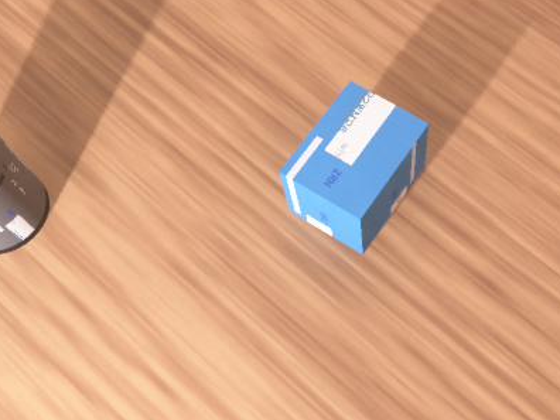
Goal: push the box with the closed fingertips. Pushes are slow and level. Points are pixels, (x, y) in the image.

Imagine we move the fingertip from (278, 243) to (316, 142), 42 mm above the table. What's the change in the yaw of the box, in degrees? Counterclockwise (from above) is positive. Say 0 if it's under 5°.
-29
